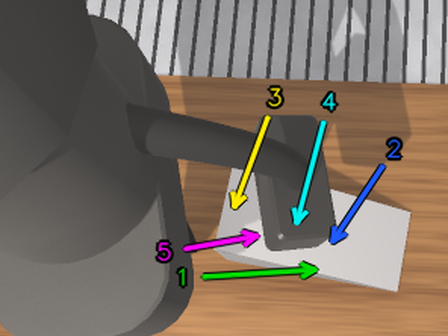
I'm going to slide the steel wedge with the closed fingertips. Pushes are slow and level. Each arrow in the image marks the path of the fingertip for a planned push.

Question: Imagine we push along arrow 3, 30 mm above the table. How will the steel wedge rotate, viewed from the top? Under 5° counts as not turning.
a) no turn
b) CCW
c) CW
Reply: b
